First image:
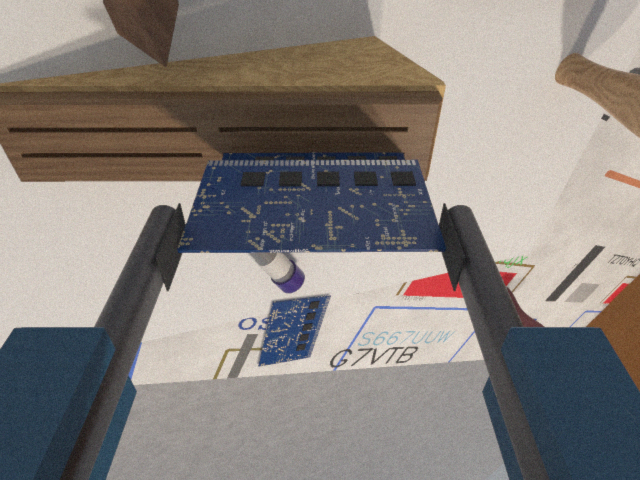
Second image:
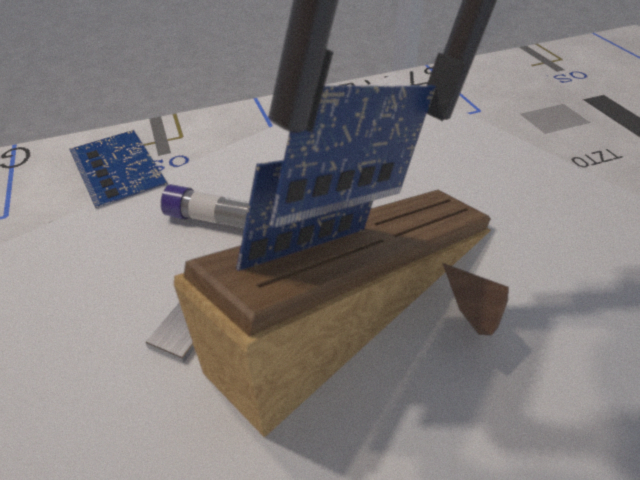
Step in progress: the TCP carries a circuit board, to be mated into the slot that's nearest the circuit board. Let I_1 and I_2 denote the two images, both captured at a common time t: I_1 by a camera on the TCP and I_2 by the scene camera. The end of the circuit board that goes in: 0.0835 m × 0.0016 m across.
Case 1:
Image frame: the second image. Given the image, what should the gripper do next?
It's lined up and straight, so slide it straight in.
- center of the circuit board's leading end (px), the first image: (313, 161)
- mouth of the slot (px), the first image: (313, 129)
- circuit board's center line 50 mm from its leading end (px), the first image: (311, 246)
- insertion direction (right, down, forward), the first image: [0.00, -0.66, 0.75]
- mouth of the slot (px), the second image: (328, 260)
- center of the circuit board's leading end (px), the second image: (343, 207)
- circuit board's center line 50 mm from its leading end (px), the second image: (376, 90)
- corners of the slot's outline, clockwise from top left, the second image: (258, 283), (379, 239), (382, 241), (262, 286)
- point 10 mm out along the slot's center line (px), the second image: (334, 241)
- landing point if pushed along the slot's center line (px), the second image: (328, 260)
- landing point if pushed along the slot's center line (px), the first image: (313, 129)
